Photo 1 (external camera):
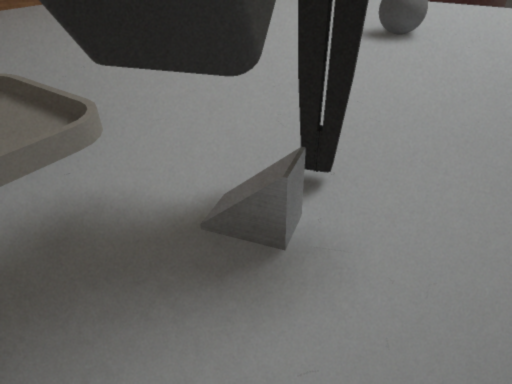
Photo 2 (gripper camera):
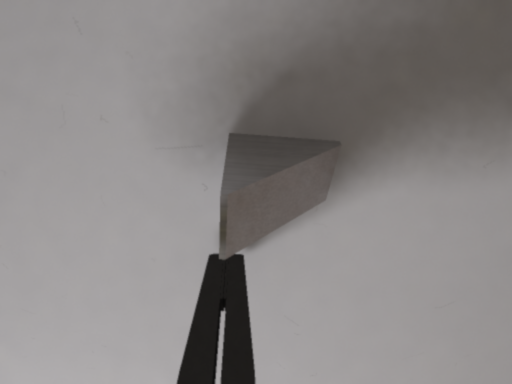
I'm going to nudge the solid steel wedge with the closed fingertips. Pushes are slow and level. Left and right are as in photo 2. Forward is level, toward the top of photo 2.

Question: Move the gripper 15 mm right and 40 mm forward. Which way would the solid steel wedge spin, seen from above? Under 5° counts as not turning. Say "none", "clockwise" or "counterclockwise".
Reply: none

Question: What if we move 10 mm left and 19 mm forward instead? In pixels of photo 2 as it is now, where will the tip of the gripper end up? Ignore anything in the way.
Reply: (202, 230)

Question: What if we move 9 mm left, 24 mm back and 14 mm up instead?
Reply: (210, 315)
